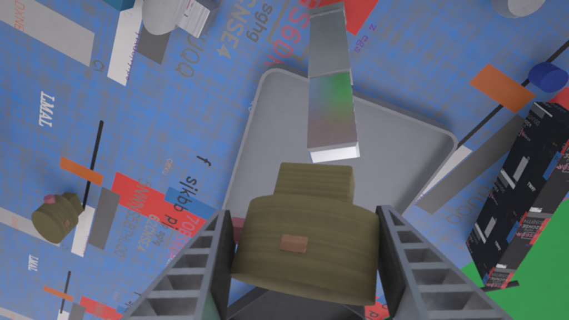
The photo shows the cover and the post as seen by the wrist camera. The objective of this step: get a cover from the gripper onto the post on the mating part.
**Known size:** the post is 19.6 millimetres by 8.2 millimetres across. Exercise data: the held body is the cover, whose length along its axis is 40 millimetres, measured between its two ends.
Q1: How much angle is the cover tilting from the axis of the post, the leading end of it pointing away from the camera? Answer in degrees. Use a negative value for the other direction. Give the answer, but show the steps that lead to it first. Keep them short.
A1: If it were straight, the cover would be seen about 49° from end-on
It's seen about 62° from end-on
Its back end leans 62 - 49 = 13° further from the camera, so its leading end points nearer to the camera
Answer: -13
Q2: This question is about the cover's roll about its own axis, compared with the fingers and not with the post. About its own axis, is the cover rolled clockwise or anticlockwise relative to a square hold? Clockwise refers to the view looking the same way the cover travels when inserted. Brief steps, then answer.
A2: Across its leading end, its midline runs from [285, 171] to [354, 175]
Square in the fingers, that would run from [284, 167] to [353, 179]
So it's rolled about 12° anticlockwise
Answer: anticlockwise
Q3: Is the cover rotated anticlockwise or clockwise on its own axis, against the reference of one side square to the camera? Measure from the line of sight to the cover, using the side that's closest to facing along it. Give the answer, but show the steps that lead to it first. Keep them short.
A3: Across its leading end, its midline runs from [285, 171] to [354, 175]
Square to the camera, that would run from [284, 167] to [353, 179]
So it's rolled about 14° anticlockwise
Answer: anticlockwise
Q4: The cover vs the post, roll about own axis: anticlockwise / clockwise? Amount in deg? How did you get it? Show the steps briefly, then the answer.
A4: Across its leading end, its midline runs from [285, 171] to [354, 175]
Matched to the post, that would run from [285, 172] to [353, 175]
So it's rolled about 2° clockwise
Answer: clockwise, 2°
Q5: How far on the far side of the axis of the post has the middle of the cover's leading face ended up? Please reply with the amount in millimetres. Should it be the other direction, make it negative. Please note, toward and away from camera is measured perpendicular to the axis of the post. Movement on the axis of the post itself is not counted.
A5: -1.6
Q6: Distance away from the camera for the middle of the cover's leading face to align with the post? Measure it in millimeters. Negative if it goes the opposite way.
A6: 1.6
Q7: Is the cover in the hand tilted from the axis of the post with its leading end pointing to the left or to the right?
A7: right
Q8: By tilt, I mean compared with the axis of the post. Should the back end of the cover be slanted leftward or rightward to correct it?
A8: It should be slanted rightward.
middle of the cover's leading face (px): [318, 173]
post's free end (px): [333, 154]
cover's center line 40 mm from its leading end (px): [297, 288]
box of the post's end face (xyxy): [310, 146, 356, 162]
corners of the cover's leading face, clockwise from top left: [280, 161], [352, 165], [355, 185], [289, 180]
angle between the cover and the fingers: 24°
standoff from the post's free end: 10.9 mm
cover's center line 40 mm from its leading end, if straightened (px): [317, 282]
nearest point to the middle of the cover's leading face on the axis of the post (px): [334, 176]
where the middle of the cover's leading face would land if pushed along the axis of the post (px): [318, 152]
